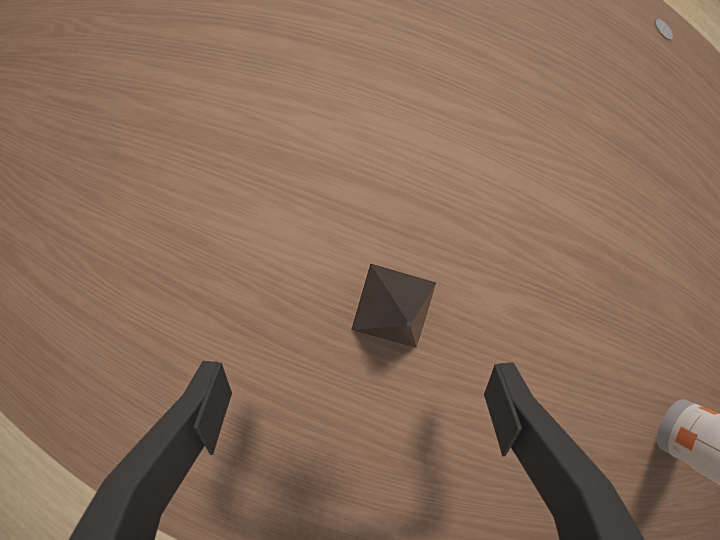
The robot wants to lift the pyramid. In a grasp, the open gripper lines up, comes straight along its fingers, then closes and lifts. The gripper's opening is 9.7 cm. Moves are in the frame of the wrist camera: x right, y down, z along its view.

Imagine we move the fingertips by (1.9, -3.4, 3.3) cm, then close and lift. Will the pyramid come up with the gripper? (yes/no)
no

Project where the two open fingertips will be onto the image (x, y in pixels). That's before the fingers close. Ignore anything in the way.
(291, 284) and (504, 284)
